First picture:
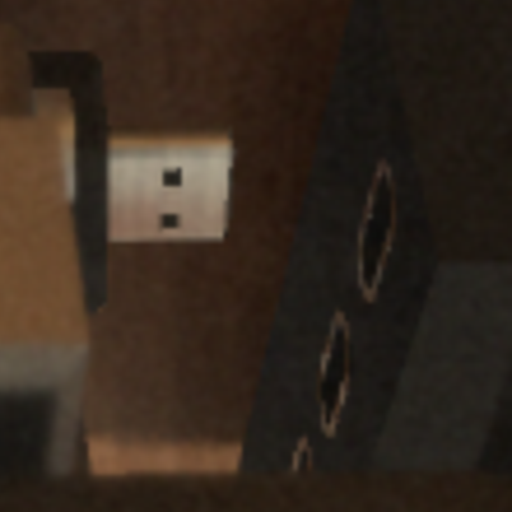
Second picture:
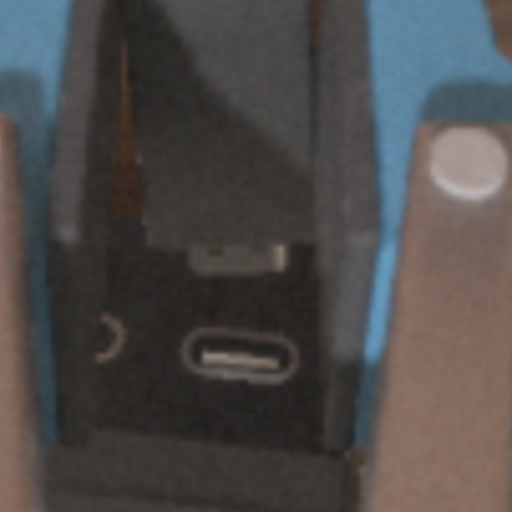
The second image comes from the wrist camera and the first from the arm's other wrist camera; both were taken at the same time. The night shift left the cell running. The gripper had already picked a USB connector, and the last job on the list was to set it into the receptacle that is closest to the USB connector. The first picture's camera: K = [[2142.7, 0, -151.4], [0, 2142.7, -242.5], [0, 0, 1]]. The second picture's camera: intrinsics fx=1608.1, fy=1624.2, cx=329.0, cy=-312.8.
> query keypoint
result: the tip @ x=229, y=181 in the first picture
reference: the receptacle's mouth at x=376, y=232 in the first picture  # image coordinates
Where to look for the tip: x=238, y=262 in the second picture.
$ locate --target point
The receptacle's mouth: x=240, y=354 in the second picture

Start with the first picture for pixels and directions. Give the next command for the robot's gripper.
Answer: Tilt the USB connector's rear end 3 degrees nearer to the camera, pivoting on its tip. Twist it 8 degrees clockwise, as seen from its rear end. Shift the USB connector 3 mm toward the bottom of the picture and 3 mm nearer to the camera. Then push it straight in.
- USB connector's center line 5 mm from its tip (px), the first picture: x=139, y=182
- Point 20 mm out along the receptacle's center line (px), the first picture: x=10, y=234
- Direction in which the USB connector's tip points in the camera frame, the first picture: [1.00, -0.02, -0.06]
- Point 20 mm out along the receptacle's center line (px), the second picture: x=238, y=208
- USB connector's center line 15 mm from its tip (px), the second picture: x=229, y=143
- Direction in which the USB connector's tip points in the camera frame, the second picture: [0.02, 0.83, 0.55]
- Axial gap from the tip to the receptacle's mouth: 8 mm
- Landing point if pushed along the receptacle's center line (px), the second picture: x=239, y=314
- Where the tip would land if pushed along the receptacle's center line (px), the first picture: x=363, y=180
